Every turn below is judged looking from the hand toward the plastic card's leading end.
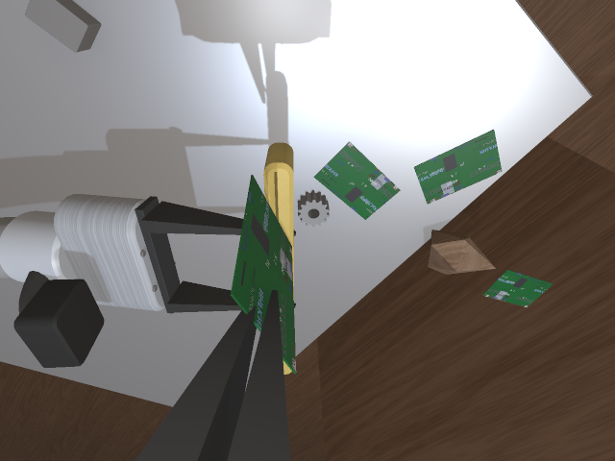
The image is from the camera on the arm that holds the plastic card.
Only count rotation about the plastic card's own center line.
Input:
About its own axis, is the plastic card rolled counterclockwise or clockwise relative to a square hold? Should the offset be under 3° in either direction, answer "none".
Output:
counterclockwise

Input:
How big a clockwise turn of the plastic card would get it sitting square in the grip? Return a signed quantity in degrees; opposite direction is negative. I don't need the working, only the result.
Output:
22
